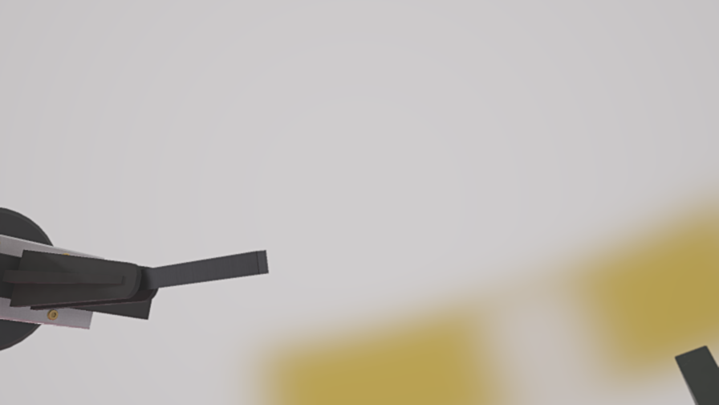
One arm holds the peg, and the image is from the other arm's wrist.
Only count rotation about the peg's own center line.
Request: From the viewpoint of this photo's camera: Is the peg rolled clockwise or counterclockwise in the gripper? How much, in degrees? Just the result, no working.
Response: 16° counterclockwise
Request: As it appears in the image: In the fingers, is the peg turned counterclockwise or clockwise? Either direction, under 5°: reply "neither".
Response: Counterclockwise
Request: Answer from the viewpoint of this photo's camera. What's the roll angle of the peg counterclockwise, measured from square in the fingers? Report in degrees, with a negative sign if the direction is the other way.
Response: 16
